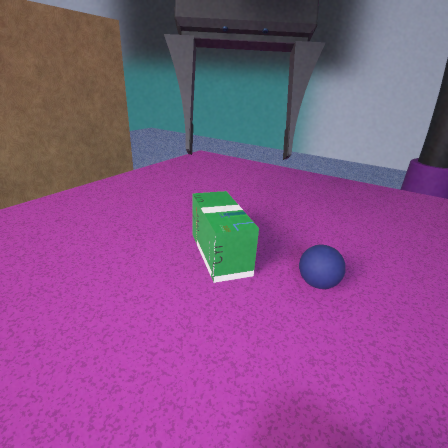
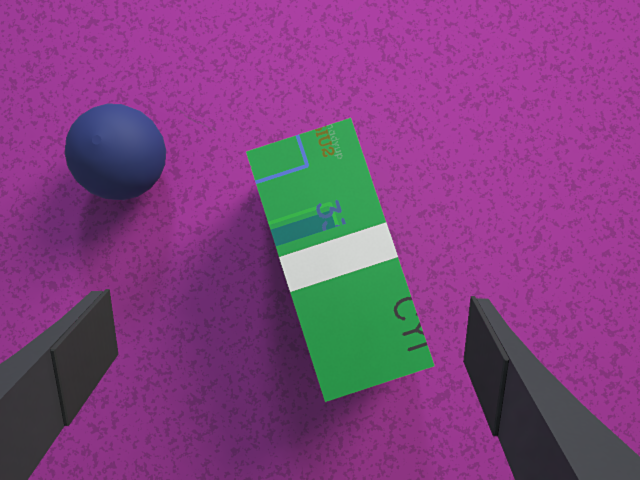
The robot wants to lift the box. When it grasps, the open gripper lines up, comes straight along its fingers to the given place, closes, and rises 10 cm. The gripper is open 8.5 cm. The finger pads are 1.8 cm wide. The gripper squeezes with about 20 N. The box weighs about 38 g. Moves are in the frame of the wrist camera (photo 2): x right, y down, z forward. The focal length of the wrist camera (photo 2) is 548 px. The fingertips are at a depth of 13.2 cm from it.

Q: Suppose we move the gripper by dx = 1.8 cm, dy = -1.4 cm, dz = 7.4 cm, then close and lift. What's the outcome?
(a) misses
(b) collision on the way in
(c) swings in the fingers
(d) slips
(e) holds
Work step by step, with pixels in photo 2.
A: Open fingertips: [234, 254] and [460, 258]
Their height above the table: 2.0 cm
Way in: clear.
The fingers overlap it by 3.5 cm from their tips.
Width at the pads: 4.6 cm
Once gripped, the pads press on it head-on.
Weight: about 38 g
Center of mass: [337, 260]
The pads can hold that.
Answer: e
